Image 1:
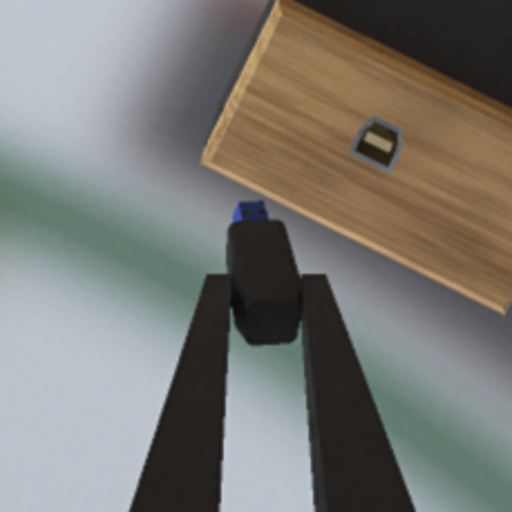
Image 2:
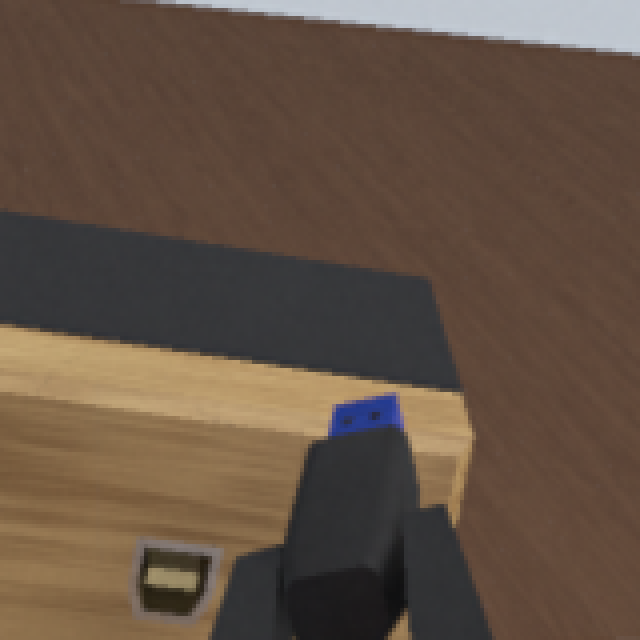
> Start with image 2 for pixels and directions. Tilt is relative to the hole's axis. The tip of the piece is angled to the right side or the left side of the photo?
It is angled to the right side.
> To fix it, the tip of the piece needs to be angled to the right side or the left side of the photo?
It needs to be angled to the left side.
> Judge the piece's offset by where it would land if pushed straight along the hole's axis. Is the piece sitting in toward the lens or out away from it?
in
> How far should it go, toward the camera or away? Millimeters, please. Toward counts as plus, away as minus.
-20 mm
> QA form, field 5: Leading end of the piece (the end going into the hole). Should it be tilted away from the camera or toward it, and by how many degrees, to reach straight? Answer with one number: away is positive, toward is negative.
-2°
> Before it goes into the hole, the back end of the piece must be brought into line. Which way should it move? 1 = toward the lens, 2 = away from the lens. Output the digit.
2
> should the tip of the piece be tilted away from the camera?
no
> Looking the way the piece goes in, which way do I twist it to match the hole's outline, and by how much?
Clockwise, 24°
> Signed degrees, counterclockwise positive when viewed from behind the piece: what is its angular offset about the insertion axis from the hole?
+24
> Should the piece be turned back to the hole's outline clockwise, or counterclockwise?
clockwise
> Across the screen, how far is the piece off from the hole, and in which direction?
26 mm to the right
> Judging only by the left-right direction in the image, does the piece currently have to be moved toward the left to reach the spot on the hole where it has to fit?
Yes
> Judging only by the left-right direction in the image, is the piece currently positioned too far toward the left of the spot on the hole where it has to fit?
No
